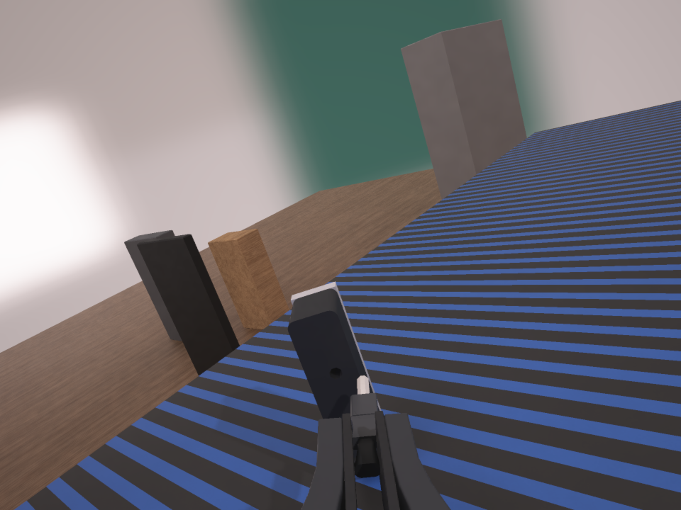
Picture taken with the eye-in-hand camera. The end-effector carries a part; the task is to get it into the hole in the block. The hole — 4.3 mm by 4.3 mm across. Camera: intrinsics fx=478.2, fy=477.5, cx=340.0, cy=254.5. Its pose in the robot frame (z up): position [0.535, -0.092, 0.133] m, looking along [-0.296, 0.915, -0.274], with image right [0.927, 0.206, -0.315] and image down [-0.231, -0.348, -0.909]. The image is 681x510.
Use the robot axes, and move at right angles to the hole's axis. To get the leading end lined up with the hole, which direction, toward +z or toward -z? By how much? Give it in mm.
0.1 mm +z
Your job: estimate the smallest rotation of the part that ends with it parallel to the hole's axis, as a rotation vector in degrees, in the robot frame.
[2, 0, 1]
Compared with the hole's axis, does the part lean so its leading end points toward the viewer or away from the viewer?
Away
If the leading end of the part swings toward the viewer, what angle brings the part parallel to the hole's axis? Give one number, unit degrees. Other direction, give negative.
1.5
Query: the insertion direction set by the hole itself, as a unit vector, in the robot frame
[-0.23, 0.97, 0.00]
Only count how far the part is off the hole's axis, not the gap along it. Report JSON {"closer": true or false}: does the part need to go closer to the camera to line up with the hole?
{"closer": false}
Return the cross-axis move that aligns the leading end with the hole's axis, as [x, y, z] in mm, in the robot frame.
[-9.1, -2.1, 0.1]
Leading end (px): [362, 380]
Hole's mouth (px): [335, 373]
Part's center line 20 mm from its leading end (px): [364, 415]
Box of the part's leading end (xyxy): [357, 375, 367, 384]
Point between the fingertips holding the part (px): [364, 439]
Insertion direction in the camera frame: [-0.01, -0.29, 0.96]
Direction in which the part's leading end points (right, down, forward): [0.02, -0.26, 0.97]
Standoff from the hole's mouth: 9.1 mm
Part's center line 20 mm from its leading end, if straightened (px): [366, 416]
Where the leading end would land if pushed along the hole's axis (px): [361, 366]
